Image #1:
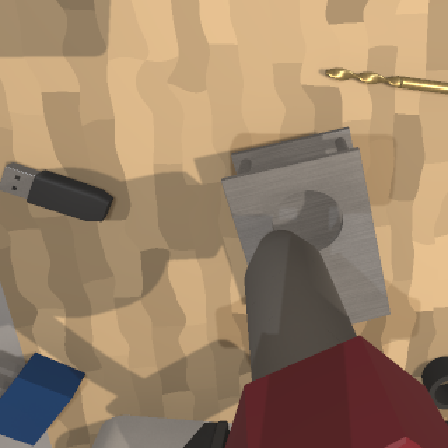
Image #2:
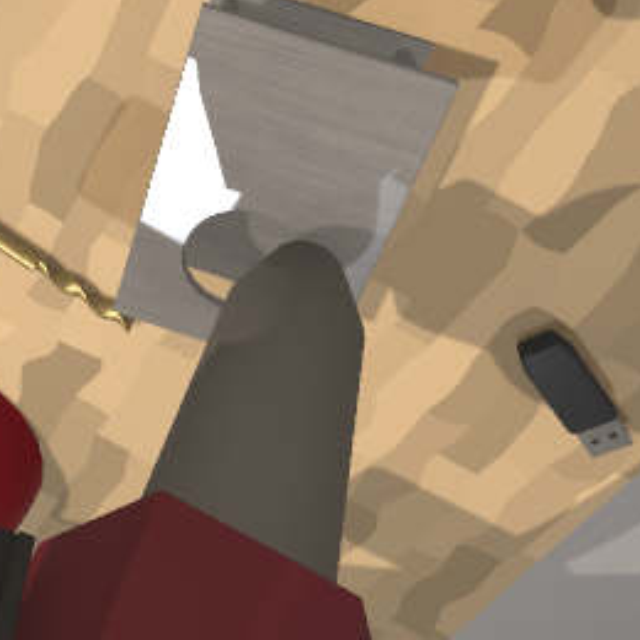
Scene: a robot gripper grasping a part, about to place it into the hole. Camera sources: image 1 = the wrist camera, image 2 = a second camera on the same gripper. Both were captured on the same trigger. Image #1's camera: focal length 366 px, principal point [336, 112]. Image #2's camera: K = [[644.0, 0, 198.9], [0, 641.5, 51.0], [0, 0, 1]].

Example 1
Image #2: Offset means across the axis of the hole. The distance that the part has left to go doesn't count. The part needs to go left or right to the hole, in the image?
Left
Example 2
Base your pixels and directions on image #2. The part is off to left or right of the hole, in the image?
Right
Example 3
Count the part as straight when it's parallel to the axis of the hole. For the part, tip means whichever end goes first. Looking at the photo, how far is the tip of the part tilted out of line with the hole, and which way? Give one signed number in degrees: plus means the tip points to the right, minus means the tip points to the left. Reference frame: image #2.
11°
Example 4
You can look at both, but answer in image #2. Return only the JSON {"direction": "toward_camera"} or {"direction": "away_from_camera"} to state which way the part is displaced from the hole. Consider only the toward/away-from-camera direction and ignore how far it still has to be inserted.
{"direction": "toward_camera"}
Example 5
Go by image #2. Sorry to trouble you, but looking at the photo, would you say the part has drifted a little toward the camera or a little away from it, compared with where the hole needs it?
toward
